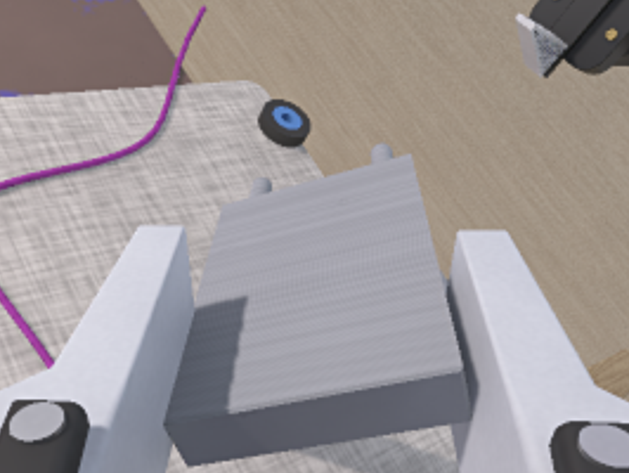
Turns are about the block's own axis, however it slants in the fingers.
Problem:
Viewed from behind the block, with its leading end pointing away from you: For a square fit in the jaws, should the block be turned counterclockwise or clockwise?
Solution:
clockwise
